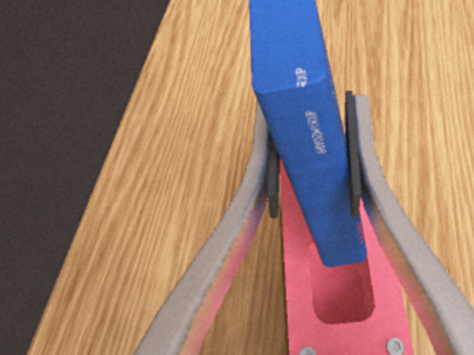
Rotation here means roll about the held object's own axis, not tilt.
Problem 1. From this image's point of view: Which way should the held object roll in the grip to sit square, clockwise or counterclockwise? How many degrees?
Clockwise, 6 degrees

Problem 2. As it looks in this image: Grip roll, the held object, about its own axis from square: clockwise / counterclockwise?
Counterclockwise

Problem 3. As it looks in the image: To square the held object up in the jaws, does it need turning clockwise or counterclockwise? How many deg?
Clockwise, 6 degrees
